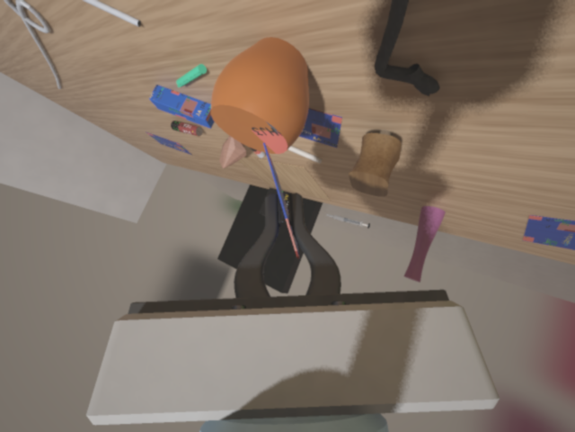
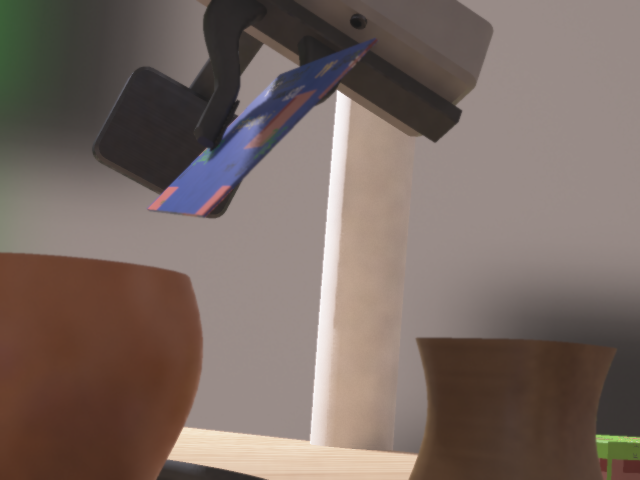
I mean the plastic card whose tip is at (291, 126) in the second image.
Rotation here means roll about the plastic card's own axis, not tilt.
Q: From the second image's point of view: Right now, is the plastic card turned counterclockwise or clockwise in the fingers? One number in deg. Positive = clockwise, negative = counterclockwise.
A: +14

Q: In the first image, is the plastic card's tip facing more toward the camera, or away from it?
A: away

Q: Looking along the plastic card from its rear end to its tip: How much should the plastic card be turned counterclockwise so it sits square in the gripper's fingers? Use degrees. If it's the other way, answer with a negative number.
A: -14

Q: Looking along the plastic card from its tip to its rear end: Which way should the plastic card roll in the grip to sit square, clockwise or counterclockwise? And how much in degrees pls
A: counterclockwise, 14 degrees

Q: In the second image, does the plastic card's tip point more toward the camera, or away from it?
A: toward
